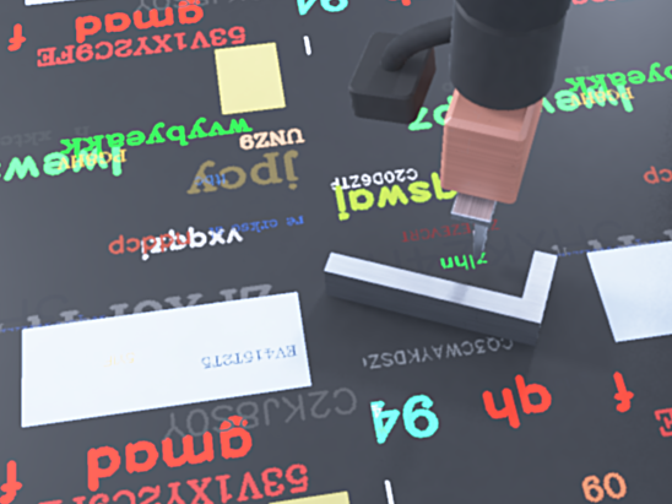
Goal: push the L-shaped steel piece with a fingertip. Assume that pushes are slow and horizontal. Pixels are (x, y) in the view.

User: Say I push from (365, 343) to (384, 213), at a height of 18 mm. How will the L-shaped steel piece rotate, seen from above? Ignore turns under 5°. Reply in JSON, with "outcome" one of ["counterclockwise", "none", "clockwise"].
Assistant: {"outcome": "clockwise"}
